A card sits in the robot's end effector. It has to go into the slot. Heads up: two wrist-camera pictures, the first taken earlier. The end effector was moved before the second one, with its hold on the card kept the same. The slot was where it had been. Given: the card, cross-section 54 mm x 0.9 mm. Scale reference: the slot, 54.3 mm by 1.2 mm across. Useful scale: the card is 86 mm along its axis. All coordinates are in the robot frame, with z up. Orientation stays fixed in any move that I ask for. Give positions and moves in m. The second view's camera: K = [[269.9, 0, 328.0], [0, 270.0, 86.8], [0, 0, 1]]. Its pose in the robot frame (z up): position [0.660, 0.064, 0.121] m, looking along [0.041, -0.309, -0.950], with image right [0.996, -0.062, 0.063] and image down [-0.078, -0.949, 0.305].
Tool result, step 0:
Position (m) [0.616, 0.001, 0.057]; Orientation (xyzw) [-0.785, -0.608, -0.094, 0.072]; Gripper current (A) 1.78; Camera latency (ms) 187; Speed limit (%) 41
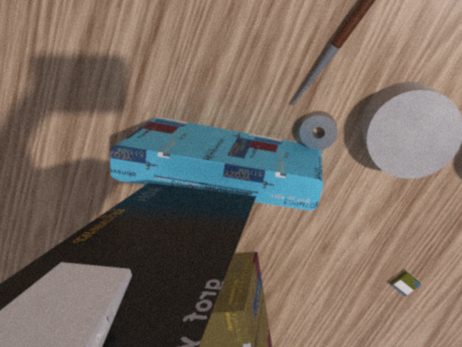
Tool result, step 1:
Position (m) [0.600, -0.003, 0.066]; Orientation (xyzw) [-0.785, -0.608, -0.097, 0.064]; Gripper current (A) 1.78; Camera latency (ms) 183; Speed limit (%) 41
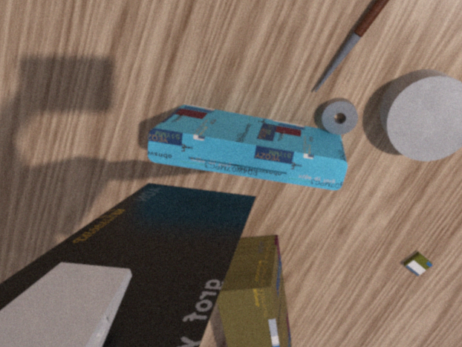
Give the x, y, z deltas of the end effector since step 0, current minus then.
[-0.016, -0.004, 0.009]
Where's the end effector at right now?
[0.600, -0.003, 0.066]
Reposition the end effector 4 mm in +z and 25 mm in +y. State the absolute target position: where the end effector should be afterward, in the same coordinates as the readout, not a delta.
[0.600, 0.022, 0.070]
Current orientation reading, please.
[-0.785, -0.608, -0.097, 0.064]
